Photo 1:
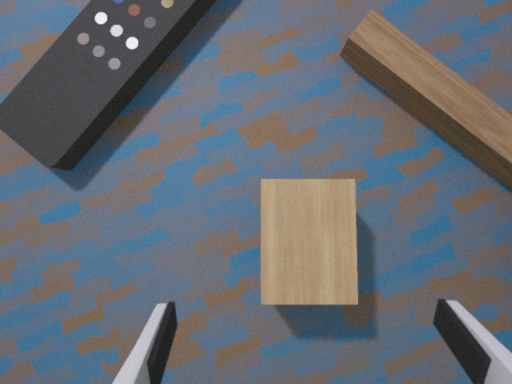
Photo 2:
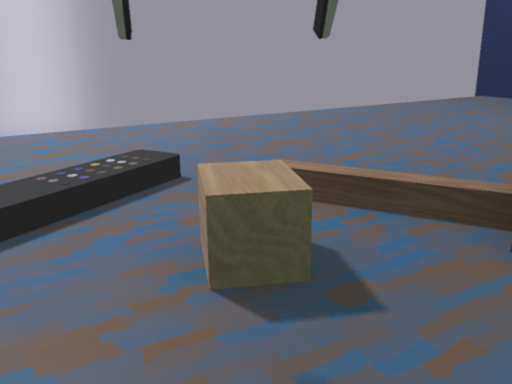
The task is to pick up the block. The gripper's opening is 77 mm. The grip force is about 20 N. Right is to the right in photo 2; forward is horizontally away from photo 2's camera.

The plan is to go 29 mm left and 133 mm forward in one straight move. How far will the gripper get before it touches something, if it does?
All the way
